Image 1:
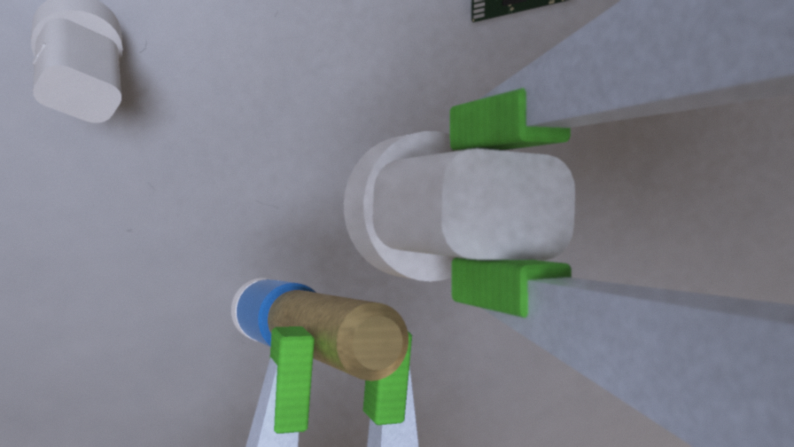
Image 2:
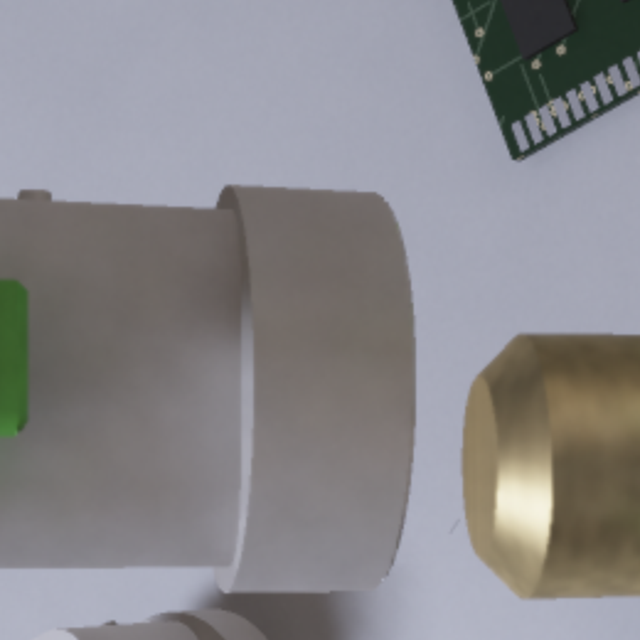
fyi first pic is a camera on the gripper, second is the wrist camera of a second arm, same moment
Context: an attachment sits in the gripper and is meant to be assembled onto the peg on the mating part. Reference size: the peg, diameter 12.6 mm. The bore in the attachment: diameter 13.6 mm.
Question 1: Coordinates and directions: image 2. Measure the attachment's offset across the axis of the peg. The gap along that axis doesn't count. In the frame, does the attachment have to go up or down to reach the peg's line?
It has to go down in the frame.
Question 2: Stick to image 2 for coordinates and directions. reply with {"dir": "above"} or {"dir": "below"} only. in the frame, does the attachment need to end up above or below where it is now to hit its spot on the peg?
{"dir": "below"}
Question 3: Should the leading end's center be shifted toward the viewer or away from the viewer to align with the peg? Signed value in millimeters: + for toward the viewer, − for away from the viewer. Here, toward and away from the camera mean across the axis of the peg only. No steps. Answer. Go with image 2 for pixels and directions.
21.9
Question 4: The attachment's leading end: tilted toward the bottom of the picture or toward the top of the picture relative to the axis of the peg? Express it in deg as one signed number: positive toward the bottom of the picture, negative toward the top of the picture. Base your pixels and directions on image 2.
1
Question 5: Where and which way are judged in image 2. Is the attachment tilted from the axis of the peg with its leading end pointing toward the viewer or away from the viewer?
Away
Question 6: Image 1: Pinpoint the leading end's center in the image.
(408, 206)
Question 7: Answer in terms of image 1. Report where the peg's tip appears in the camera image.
(378, 342)
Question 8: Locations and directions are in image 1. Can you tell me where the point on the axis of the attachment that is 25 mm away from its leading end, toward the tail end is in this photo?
(492, 205)
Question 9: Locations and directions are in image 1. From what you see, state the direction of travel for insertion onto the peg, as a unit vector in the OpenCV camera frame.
[-0.41, 0.04, 0.91]
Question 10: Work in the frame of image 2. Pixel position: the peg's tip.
(479, 467)
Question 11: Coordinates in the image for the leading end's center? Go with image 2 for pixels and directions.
(373, 392)
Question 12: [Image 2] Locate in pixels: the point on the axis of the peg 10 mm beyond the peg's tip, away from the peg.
(264, 469)
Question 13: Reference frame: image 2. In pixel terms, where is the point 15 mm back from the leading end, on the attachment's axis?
(103, 387)
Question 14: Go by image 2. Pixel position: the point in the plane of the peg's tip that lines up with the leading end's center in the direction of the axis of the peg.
(402, 392)
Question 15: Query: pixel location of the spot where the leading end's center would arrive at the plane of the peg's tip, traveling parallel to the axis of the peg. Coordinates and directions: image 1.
(404, 207)
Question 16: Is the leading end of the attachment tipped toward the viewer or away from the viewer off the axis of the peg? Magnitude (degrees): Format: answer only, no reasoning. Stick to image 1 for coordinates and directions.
Toward, 1 degree
